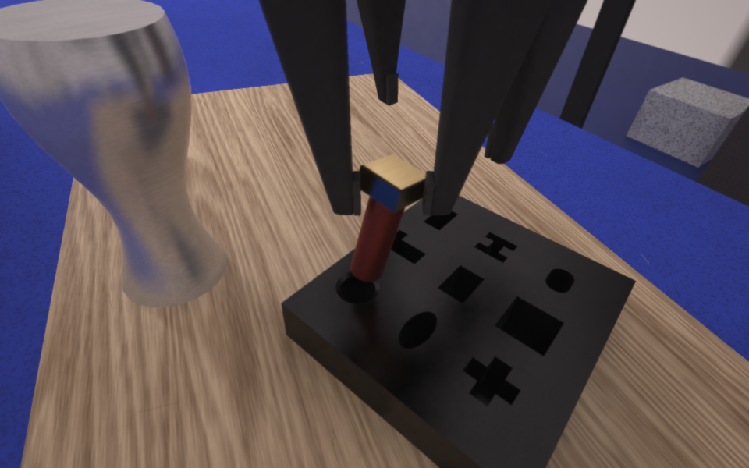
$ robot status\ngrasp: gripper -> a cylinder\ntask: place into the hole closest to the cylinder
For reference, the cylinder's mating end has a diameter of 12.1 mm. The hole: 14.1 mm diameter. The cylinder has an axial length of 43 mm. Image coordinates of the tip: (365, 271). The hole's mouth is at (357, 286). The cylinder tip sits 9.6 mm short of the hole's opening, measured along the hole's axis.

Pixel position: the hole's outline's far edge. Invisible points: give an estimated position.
(358, 273)
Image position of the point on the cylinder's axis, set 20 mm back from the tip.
(378, 229)
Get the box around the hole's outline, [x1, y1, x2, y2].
[339, 273, 376, 301]
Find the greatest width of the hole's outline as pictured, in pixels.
37
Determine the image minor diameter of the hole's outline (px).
28
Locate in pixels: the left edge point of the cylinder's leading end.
(352, 269)
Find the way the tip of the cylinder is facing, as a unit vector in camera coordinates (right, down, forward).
[-0.23, 0.76, 0.60]
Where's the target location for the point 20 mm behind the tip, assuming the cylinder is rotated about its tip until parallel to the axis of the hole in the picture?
(367, 230)
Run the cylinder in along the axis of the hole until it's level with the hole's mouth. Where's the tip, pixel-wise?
(364, 289)
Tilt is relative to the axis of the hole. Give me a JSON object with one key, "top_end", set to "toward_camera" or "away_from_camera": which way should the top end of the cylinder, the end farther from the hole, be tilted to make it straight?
{"top_end": "toward_camera"}
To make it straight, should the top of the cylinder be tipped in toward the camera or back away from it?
It should be tipped 3 degrees in toward the camera.
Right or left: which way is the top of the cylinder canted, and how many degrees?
Right, 11 degrees
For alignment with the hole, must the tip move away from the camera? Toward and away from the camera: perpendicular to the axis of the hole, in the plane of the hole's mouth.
Yes
